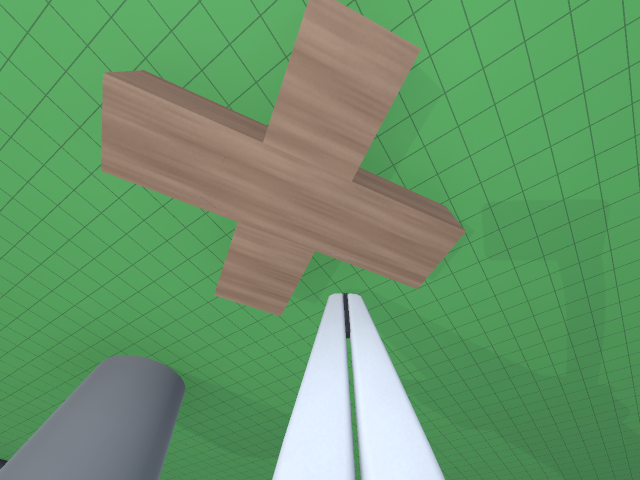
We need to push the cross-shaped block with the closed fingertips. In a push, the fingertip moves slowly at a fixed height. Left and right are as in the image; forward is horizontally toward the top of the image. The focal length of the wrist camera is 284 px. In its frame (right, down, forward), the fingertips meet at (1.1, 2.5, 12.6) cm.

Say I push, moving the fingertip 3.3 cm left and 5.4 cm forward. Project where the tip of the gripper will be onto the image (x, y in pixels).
(257, 178)

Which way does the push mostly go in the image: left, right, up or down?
up

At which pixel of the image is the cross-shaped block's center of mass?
(294, 190)

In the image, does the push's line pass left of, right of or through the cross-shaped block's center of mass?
Left of it

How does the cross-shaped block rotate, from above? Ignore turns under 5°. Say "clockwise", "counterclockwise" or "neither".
clockwise

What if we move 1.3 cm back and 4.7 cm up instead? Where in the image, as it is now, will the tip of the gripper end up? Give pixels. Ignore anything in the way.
(350, 427)

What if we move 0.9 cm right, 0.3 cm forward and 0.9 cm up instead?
(368, 306)

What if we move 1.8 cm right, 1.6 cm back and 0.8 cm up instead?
(384, 336)

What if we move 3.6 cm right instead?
(426, 297)

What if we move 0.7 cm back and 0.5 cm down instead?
(343, 299)
